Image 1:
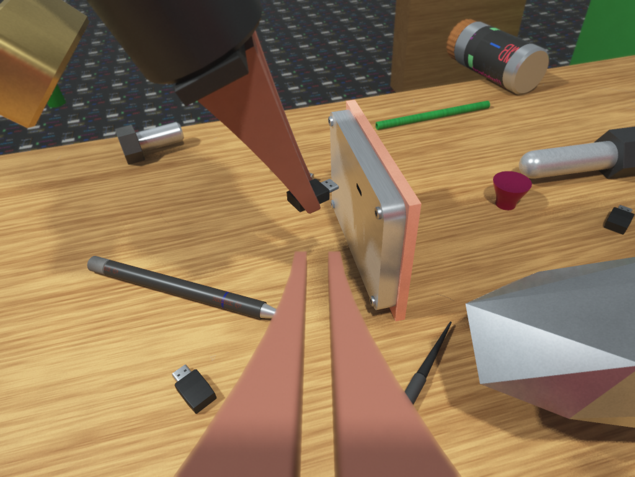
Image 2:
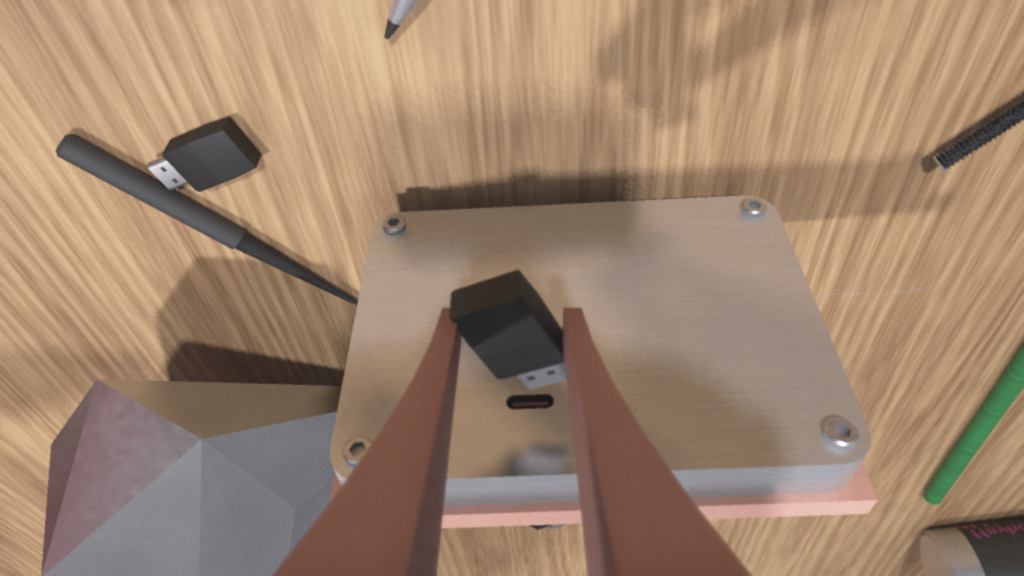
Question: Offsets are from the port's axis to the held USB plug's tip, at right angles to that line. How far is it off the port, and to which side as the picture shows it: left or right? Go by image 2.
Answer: 3.4 mm to the right

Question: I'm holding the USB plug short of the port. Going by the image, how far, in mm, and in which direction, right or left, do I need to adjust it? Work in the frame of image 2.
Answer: 3.4 mm, left

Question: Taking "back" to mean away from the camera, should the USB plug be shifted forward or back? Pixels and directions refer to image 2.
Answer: back

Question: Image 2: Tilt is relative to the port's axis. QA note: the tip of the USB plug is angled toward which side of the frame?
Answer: Right

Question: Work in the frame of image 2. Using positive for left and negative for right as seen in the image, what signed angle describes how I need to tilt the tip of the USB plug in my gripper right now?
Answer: 22.0°
